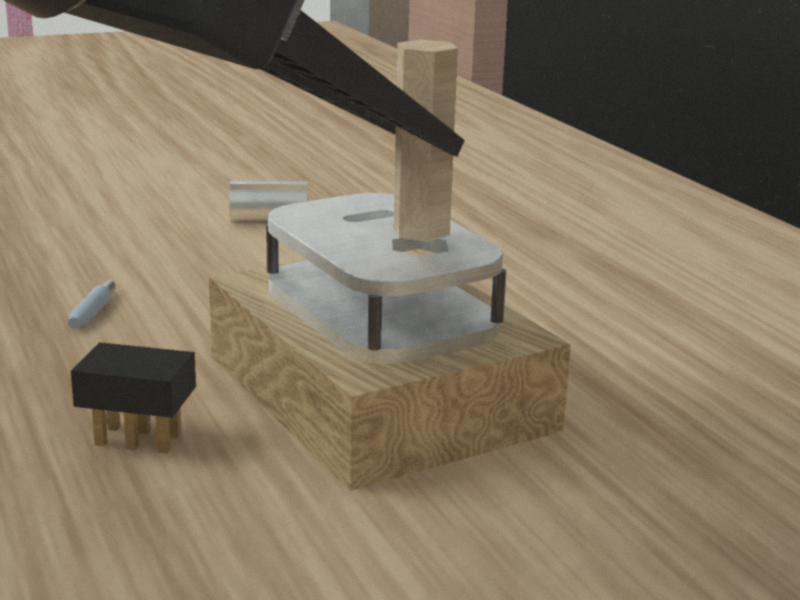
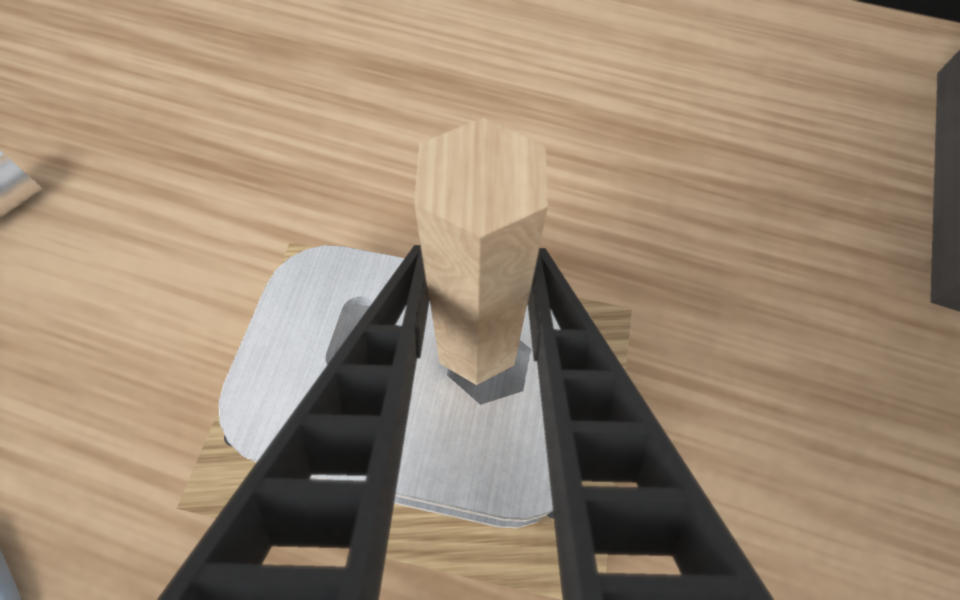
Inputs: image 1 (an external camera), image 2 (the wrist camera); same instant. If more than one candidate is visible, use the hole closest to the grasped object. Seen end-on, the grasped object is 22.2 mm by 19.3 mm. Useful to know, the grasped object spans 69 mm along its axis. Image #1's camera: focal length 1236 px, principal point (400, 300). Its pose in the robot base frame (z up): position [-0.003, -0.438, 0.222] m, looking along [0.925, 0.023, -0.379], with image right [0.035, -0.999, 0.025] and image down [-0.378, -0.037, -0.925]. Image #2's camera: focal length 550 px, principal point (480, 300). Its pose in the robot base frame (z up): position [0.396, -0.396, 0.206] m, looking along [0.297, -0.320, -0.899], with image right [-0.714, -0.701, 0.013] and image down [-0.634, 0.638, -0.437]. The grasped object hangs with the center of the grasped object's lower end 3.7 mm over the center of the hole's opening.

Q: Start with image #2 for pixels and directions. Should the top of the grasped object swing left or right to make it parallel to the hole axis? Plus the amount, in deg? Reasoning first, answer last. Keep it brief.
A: Tip at (477, 344)
50 mm back along its center line: (480, 242)
If it were straight, that would be at (480, 242)
The difference has a component of 0.0 px left
At about 5.57 px/mm, that's 0.0 / 5.57 = 0.0 mm
Its top leans asin(0.0 / 50) = 0° that way
Answer: 0°
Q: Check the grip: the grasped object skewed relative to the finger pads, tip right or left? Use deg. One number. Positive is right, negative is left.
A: 0
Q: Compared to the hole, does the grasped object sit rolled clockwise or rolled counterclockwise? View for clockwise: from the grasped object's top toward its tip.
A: counterclockwise
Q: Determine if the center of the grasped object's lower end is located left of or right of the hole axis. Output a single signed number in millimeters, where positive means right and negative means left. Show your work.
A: Tip at (477, 344), hole at (489, 361)
Gap along the axis ≈ 3.7 mm
Pushed straight in, it lands at (477, 349)
Its miss has a component of 12.8 px left
Scale that way ≈ 3.76 px/mm
Offset = 12.8 / 3.76 = 3.4 mm
Answer: -3.4
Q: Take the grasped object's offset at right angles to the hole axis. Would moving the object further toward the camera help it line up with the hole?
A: Yes
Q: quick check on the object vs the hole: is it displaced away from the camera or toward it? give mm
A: away from the camera, 3.5 mm
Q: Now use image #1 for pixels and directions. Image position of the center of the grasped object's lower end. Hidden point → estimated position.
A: (421, 231)
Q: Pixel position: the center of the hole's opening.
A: (419, 245)
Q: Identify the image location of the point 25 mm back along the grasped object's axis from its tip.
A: (423, 166)
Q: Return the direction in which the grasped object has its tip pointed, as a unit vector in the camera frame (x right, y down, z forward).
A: [-0.03, 0.93, 0.38]
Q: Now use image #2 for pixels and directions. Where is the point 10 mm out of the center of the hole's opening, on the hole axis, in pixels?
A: (490, 348)
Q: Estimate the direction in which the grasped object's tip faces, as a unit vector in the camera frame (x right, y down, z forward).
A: [-0.01, 0.44, 0.90]
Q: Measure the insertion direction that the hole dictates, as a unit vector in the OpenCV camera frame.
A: [-0.01, 0.44, 0.90]
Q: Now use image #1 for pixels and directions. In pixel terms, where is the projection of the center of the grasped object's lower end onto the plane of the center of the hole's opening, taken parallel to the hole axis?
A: (421, 240)
